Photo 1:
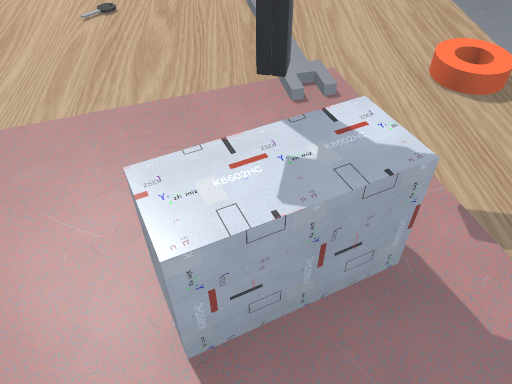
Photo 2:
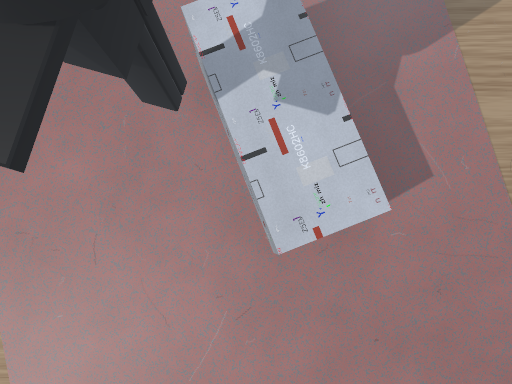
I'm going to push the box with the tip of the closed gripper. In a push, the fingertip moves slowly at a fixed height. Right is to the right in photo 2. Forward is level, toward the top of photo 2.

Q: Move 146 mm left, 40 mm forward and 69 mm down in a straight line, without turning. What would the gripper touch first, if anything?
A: Nothing
